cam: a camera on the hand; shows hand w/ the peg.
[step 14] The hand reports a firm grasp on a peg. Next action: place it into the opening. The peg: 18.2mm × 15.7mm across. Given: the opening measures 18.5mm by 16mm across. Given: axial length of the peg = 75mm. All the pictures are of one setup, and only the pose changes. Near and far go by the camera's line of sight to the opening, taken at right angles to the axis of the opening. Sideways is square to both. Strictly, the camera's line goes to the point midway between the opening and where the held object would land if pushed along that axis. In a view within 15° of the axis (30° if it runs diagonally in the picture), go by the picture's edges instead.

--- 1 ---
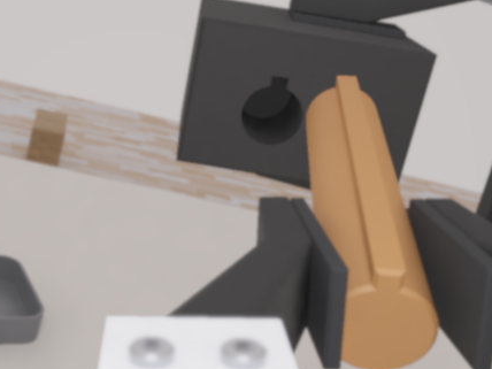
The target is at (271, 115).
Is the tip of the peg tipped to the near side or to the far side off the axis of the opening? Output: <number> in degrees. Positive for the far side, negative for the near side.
-5.0
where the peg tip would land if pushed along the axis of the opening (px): (325, 94)

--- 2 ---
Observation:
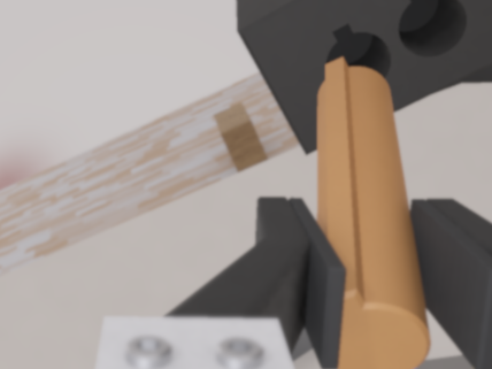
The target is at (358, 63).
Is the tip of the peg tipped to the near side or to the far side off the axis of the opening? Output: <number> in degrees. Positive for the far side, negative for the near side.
-6.0
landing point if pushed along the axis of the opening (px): (338, 66)

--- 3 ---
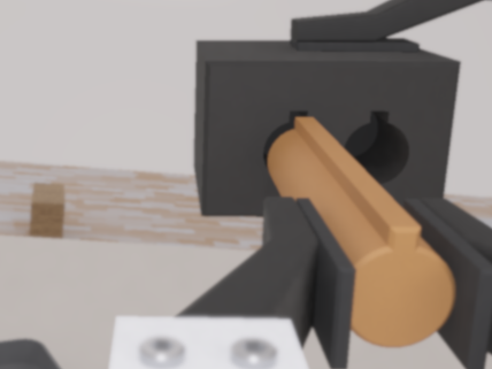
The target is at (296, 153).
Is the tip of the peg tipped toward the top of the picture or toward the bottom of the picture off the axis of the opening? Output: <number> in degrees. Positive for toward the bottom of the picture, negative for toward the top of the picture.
-0.2
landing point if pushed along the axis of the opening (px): (295, 152)

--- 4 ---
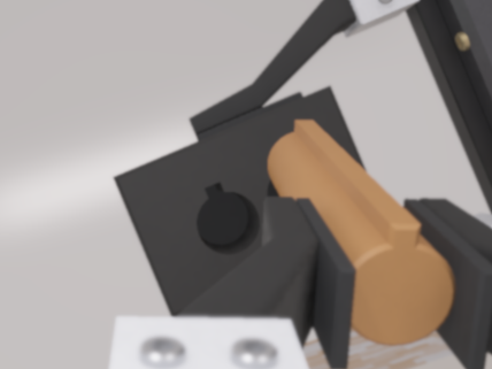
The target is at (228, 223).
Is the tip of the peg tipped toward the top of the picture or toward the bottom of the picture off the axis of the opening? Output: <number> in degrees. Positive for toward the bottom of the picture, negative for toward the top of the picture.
-15.3
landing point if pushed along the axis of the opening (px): (291, 163)

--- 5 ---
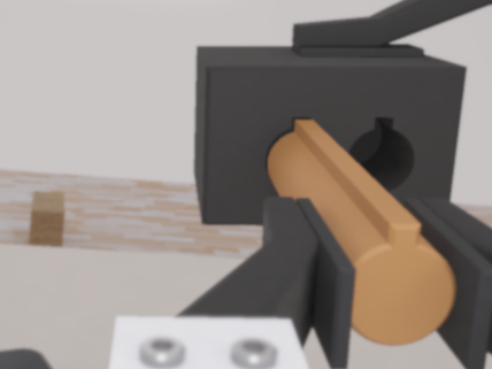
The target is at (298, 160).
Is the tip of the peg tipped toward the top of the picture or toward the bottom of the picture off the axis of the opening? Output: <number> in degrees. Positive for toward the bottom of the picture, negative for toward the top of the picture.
0.0
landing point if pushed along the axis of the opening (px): (298, 160)

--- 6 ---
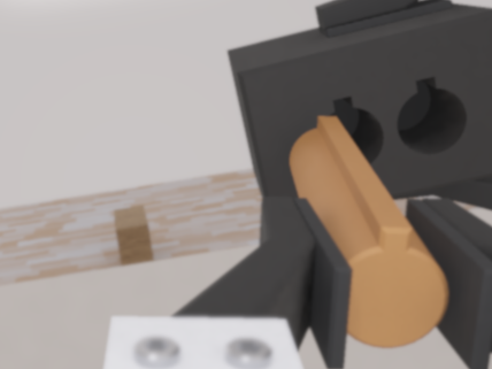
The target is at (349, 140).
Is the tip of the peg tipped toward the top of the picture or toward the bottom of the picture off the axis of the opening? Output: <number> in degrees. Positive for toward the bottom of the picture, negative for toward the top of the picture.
-0.7
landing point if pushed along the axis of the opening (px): (319, 153)

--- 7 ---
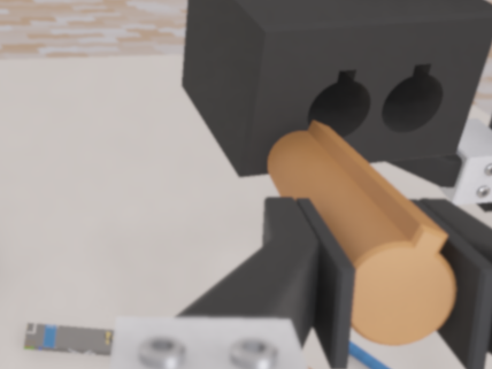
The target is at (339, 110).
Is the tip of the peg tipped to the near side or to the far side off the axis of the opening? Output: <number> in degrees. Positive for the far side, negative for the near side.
24.1
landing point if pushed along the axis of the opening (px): (292, 152)

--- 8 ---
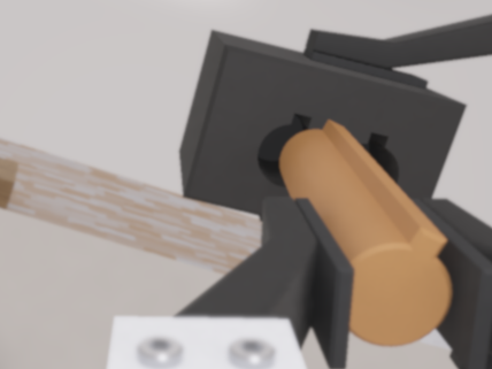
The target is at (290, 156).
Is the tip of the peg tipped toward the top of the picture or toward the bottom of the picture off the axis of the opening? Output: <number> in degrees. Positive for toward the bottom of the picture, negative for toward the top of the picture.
-0.5
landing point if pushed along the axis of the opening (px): (307, 154)
